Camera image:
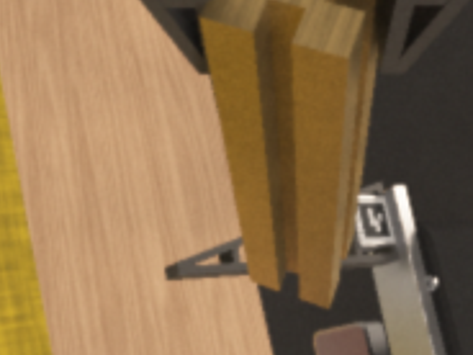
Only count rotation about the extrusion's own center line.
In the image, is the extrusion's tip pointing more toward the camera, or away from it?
away
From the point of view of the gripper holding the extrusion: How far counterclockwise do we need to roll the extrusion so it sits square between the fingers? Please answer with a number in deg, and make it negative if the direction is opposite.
20
